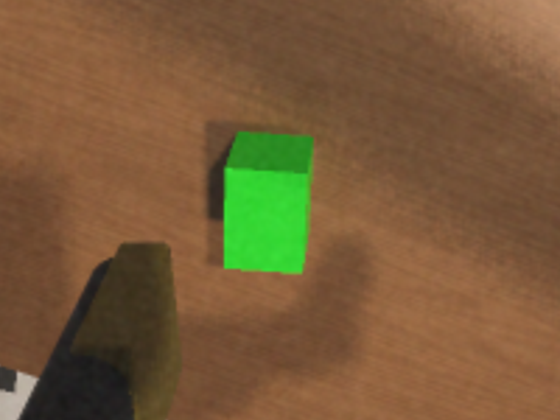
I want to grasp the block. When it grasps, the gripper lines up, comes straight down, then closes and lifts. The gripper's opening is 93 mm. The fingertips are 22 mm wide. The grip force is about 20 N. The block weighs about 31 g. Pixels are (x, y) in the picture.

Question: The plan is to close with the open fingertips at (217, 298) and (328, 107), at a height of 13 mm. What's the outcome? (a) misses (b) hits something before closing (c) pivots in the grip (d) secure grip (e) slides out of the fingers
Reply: d
